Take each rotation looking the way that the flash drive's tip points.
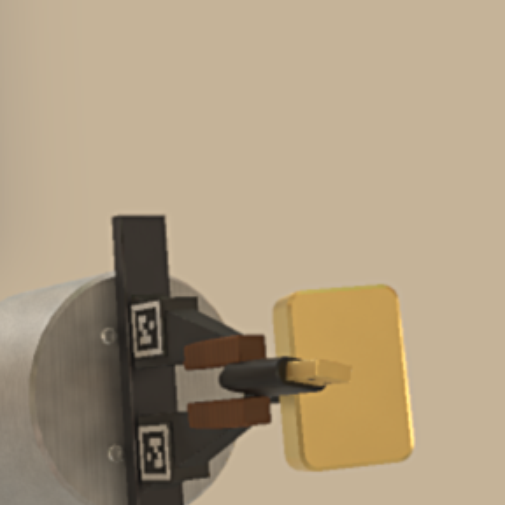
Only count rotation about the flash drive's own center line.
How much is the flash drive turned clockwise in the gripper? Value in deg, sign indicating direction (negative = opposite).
-11
